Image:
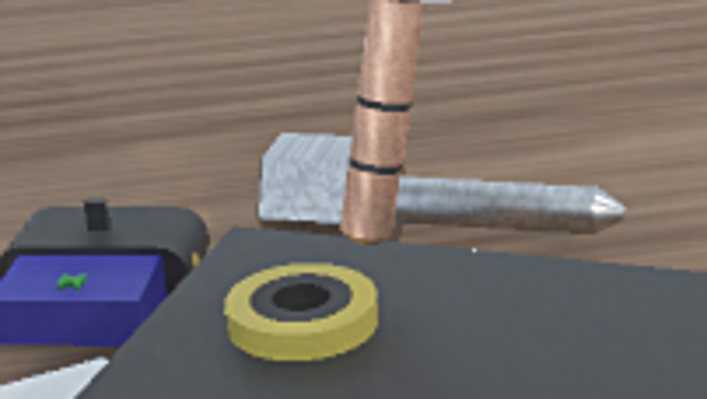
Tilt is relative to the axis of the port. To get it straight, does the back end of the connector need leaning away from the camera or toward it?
Toward the camera

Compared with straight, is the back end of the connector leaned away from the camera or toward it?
Away from the camera

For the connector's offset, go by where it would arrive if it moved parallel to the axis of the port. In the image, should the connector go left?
Yes

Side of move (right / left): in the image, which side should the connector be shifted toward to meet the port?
Left

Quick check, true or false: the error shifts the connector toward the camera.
False

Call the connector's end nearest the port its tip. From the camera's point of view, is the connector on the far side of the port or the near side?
The far side

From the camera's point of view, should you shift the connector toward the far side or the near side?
The near side

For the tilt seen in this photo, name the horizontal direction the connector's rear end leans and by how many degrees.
Right, 11°
